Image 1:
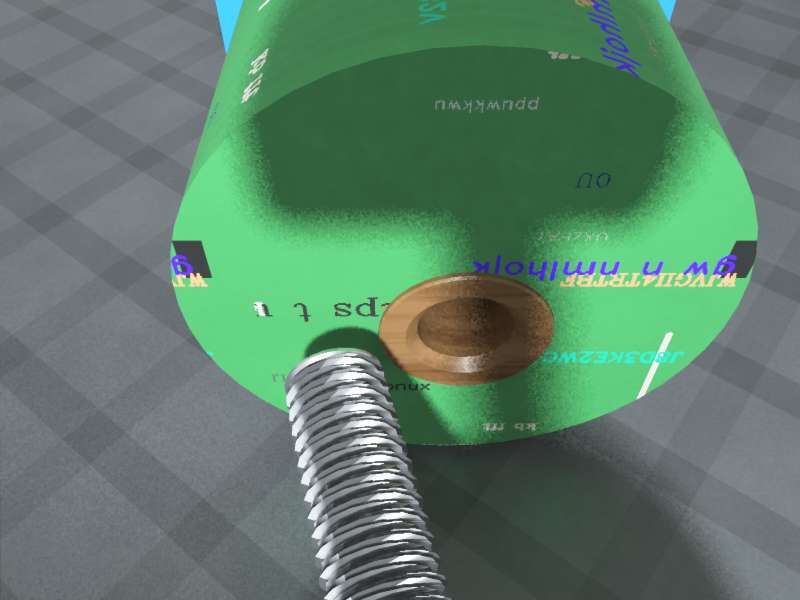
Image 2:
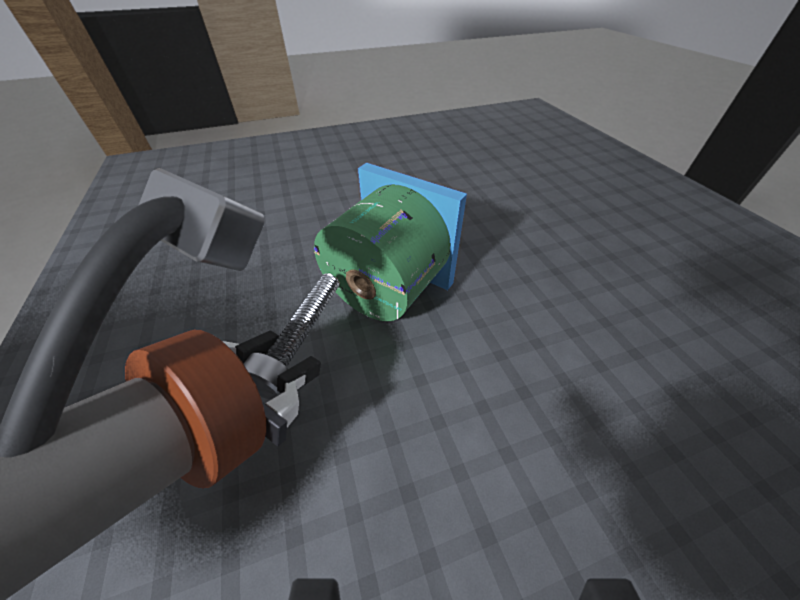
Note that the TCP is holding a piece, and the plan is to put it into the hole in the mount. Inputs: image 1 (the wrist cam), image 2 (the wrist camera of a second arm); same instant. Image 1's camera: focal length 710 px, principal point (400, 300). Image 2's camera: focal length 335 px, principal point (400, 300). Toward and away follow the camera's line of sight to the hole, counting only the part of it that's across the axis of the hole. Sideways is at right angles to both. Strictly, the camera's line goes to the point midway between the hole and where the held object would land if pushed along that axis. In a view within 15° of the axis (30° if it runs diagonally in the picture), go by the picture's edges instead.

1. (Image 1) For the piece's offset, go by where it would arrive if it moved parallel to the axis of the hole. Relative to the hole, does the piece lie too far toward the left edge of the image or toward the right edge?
It lies too far toward the left edge.
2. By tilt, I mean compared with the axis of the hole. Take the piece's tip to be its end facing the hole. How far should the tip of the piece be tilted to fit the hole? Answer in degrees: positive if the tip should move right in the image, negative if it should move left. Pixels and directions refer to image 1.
+15°
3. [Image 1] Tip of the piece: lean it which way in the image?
Right
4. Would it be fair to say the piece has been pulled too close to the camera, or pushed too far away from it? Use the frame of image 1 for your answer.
pulled
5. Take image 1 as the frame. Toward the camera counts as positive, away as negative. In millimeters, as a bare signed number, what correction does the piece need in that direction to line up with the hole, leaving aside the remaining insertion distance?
-2
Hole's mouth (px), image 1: (466, 337)
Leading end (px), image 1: (333, 377)
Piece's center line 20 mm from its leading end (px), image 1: (360, 491)
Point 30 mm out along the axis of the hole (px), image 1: (479, 506)
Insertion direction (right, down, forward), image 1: [0.00, -0.75, 0.66]
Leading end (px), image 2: (331, 280)
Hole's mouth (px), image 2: (360, 285)
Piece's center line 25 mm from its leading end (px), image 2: (316, 302)
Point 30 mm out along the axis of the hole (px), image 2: (335, 309)
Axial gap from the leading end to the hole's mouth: 10 mm
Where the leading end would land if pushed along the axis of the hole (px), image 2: (338, 273)
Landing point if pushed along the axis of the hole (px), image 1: (336, 329)
